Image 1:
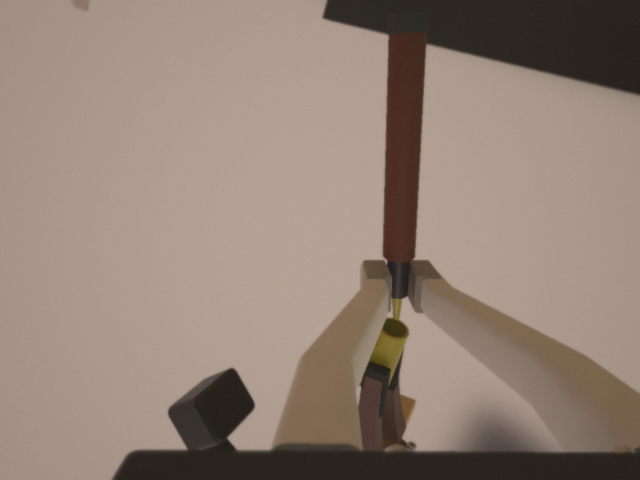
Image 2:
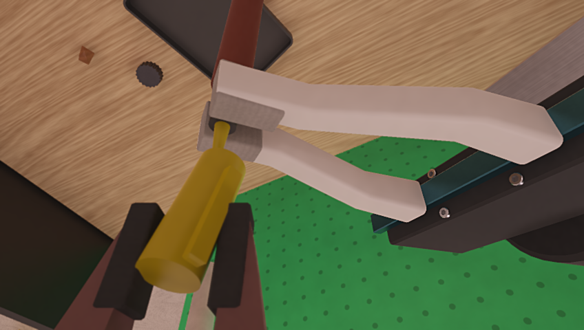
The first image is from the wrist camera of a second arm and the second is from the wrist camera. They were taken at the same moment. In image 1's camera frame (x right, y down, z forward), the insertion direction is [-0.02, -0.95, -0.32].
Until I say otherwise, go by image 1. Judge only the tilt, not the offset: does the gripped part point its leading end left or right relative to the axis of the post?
Right
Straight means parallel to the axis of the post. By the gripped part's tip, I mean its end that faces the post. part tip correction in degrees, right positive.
-14
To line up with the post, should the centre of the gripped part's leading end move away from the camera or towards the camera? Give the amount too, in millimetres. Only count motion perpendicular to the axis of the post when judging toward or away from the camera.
Away, 2 mm
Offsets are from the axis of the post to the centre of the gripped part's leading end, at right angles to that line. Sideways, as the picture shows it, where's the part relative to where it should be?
Too far left
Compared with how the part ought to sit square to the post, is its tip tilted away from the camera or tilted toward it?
Toward it
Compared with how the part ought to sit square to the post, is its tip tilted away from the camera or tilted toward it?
Toward it
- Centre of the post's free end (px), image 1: [396, 318]
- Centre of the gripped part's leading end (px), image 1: [394, 327]
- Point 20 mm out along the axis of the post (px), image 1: [394, 360]
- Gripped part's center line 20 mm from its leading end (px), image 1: [381, 361]
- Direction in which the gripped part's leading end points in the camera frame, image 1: [0.18, -0.83, -0.52]
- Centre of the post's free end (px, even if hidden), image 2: [216, 155]
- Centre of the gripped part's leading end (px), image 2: [223, 165]
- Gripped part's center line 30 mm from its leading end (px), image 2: [175, 263]
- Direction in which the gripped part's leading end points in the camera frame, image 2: [0.15, -0.64, 0.75]
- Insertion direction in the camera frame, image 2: [0.03, -0.84, 0.54]
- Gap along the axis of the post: 3 mm
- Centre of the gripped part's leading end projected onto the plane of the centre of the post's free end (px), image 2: [225, 156]
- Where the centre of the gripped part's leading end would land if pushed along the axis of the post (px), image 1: [394, 320]
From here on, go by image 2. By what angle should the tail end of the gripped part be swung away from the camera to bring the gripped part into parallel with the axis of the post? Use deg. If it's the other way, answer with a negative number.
14
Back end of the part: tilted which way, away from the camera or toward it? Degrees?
Toward the camera, 14°
